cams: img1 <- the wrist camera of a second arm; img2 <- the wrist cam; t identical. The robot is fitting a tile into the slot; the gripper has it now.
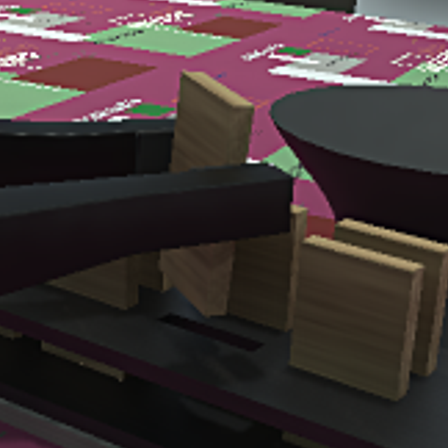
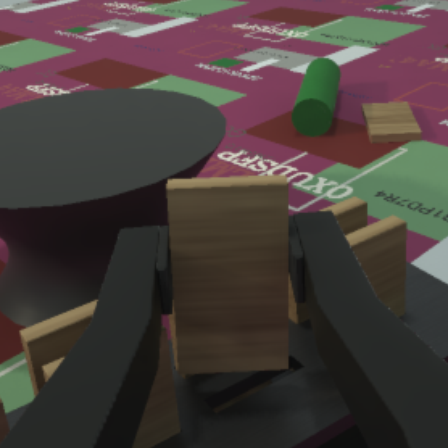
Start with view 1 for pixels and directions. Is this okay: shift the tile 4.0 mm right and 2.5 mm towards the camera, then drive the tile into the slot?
No. Swing the tile's top 3.8° left, pivoting on its tip. Roll it 30.4° counterclockwise, as seen from its top. Then make that move, and push it straight in.

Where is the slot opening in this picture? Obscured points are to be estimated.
(210, 331)

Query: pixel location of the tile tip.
(190, 291)

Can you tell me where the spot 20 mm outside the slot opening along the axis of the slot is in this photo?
(216, 230)

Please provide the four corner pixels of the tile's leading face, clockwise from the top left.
(158, 269), (178, 268), (225, 315), (204, 317)

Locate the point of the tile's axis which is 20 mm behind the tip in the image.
(203, 190)

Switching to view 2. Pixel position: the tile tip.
(233, 365)

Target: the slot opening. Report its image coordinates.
(255, 382)

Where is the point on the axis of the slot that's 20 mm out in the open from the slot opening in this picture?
(248, 299)

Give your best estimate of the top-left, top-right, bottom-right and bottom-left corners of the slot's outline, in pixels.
(203, 399), (291, 355), (304, 366), (215, 413)

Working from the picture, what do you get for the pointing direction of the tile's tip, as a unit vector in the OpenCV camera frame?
[0.03, 0.94, 0.34]

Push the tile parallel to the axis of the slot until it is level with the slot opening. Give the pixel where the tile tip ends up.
(235, 393)

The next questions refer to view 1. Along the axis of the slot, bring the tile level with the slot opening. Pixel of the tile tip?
(188, 325)

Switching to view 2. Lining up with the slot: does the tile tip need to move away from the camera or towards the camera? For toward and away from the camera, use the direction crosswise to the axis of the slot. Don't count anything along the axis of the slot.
away
